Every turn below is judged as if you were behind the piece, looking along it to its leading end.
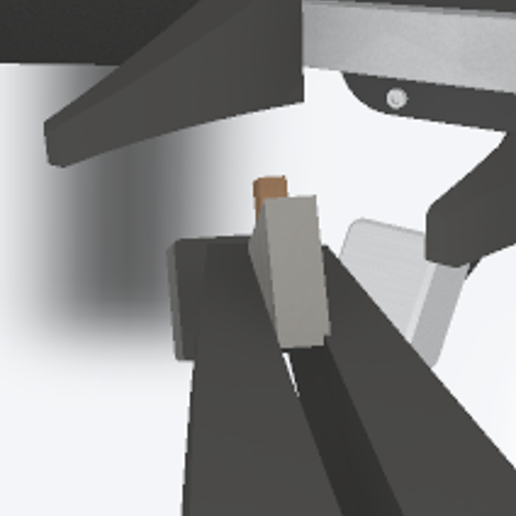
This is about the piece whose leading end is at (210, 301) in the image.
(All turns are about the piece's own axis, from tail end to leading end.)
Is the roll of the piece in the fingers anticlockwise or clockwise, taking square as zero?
Anticlockwise
